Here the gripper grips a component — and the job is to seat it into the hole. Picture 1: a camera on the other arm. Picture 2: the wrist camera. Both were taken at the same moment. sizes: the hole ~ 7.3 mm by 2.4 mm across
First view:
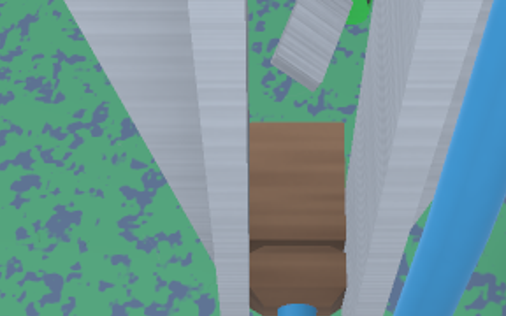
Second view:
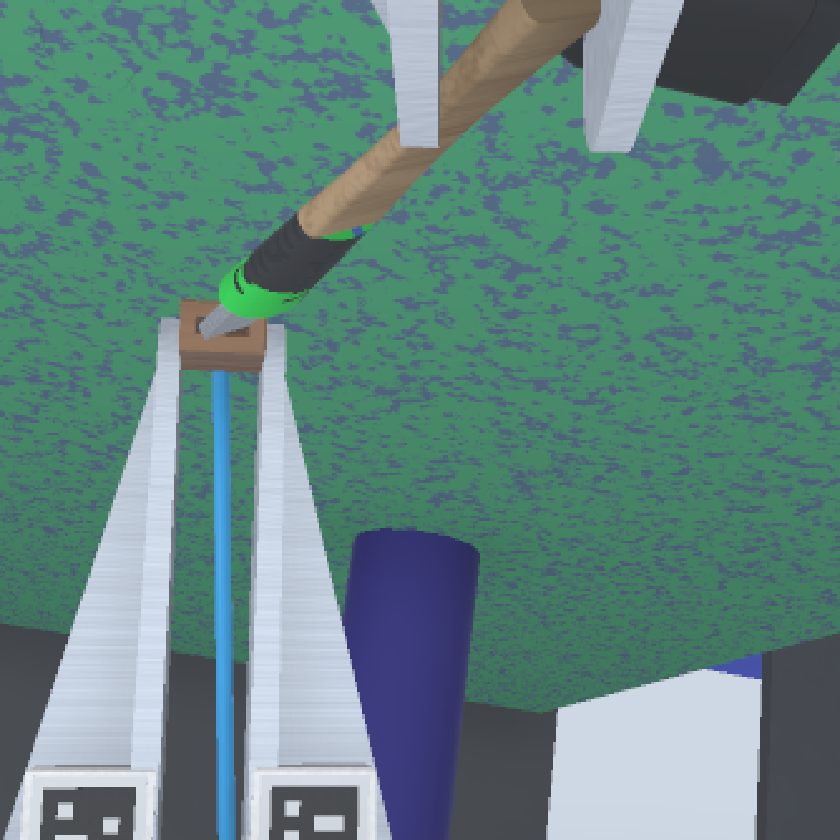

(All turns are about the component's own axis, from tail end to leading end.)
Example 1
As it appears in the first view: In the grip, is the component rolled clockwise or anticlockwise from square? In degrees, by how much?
28° clockwise
